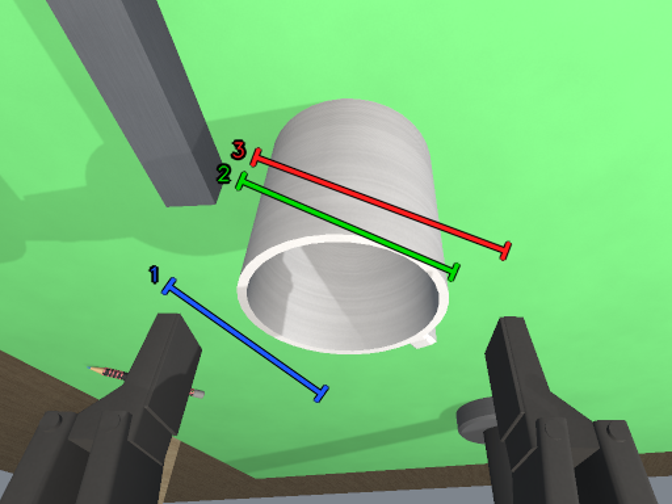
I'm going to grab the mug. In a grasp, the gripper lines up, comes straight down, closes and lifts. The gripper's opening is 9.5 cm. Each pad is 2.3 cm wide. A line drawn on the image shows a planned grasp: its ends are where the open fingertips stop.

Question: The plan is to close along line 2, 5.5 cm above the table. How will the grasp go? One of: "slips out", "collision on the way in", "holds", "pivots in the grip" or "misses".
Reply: holds
